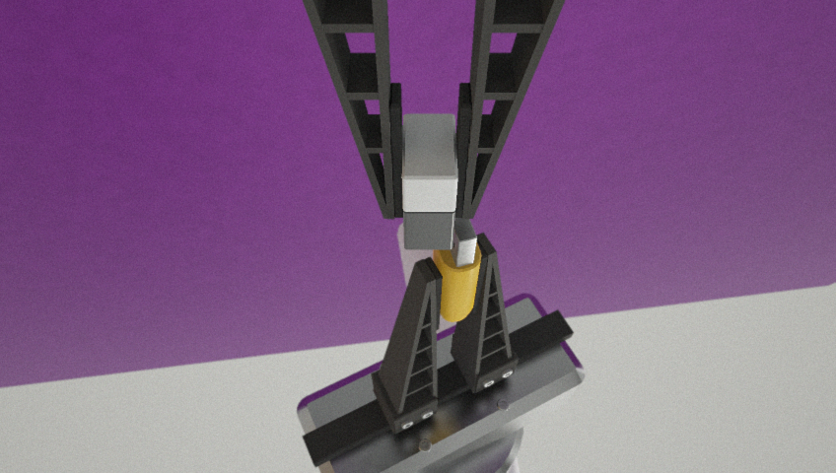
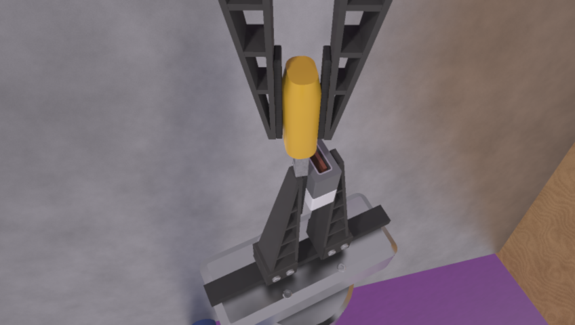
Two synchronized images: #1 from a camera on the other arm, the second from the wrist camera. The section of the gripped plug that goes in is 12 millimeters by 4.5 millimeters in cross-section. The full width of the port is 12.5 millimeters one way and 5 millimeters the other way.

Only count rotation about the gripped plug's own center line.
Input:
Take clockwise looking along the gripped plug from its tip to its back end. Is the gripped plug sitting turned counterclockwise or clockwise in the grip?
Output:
Clockwise

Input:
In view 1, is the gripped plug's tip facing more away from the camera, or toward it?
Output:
Toward

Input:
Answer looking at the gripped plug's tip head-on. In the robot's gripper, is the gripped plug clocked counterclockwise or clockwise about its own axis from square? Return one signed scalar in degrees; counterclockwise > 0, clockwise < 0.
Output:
-11
